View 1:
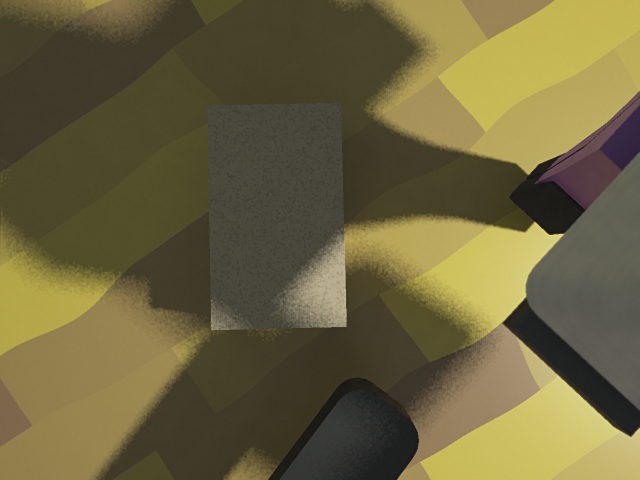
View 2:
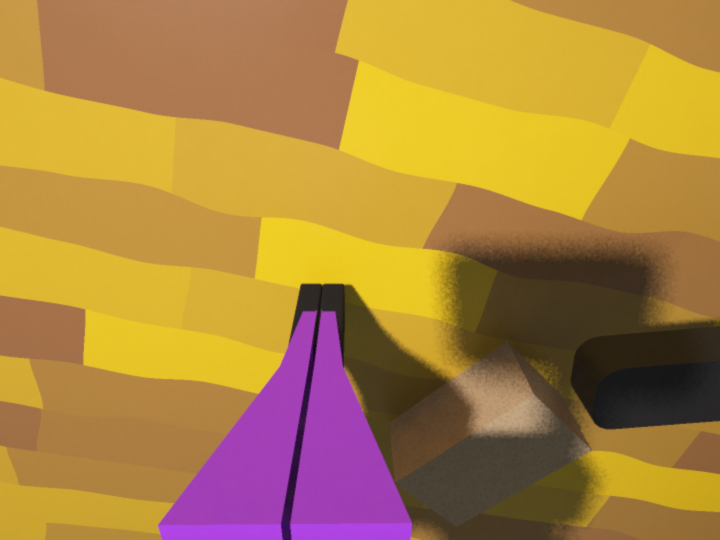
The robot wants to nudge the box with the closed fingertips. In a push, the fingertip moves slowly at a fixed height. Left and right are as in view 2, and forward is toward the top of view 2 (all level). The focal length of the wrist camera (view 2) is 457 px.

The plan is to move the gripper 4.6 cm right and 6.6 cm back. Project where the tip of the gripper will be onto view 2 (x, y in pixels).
(440, 437)

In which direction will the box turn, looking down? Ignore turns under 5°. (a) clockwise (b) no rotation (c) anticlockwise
c
